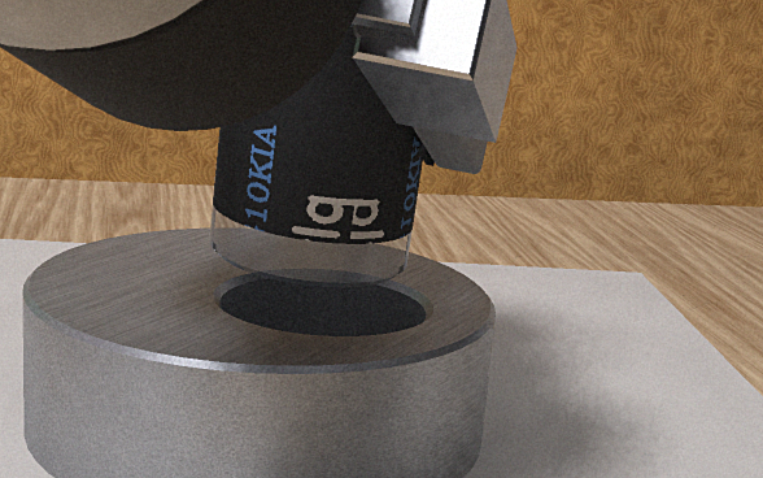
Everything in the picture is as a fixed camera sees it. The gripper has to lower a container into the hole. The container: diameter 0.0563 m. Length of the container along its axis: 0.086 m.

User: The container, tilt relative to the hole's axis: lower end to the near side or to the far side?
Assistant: Far side
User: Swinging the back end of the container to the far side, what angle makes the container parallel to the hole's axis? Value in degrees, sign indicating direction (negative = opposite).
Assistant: 2
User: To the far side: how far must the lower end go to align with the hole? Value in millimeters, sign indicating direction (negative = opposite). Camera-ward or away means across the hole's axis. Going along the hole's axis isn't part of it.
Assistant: -1.5
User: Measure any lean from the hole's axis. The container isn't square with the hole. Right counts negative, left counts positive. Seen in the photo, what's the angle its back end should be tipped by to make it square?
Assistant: 3°
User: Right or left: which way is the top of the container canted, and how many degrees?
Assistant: Right, 3 degrees
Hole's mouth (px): [324, 299]
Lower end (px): [308, 256]
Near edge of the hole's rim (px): [323, 333]
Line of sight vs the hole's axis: 72 degrees
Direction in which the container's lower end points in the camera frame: [-0.16, 0.93, 0.32]
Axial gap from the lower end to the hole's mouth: 12.2 mm
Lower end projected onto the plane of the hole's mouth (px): [306, 297]
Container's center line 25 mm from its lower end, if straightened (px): [313, 170]
